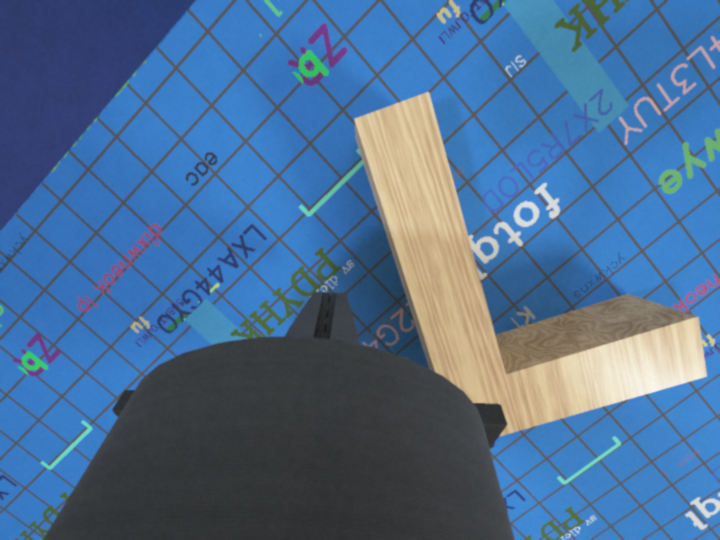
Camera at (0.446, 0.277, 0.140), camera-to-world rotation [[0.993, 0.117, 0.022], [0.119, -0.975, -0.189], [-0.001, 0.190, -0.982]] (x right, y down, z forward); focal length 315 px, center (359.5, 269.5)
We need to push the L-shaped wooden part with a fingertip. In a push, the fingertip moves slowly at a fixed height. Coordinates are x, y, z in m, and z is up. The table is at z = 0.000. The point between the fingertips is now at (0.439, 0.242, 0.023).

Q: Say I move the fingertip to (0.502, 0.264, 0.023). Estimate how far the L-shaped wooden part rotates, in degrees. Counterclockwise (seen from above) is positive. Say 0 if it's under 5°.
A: -22
